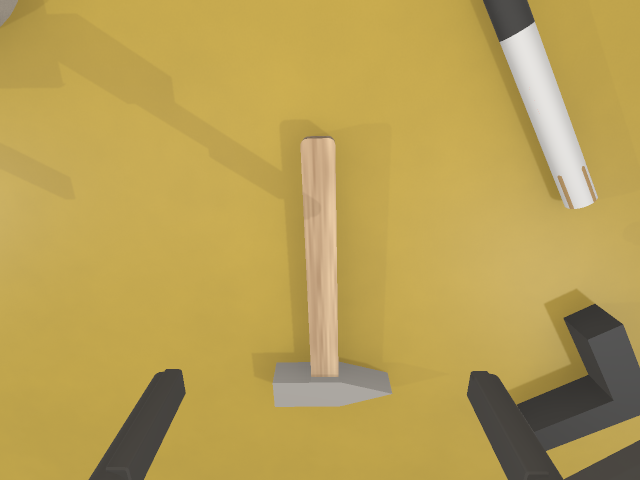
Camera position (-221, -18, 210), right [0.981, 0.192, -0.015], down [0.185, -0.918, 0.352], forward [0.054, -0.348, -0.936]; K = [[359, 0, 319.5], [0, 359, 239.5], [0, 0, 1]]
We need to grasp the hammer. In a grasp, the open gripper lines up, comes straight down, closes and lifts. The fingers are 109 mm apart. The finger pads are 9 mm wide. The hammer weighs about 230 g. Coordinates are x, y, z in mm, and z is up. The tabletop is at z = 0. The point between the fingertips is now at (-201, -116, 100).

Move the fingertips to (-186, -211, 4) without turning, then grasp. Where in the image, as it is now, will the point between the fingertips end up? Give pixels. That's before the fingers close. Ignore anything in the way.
(319, 391)

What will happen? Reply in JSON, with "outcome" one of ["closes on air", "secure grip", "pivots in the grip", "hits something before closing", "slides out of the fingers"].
{"outcome": "slides out of the fingers"}
